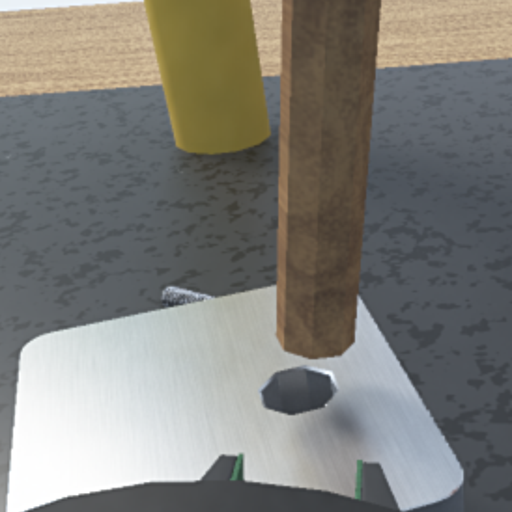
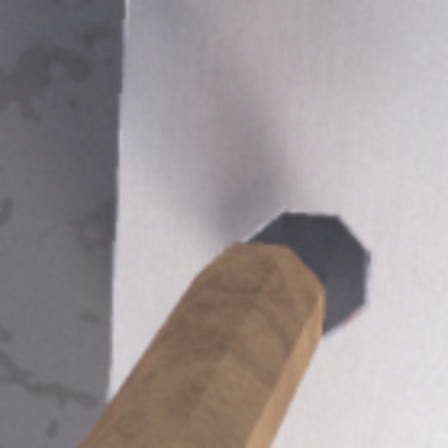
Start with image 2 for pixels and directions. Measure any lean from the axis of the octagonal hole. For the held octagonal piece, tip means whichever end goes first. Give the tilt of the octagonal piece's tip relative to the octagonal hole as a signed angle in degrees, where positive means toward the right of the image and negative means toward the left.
+10°

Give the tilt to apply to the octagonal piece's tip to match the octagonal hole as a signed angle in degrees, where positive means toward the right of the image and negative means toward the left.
-10°

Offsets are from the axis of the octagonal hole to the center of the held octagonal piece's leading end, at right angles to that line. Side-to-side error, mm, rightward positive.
-5 mm

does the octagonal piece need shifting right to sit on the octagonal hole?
yes
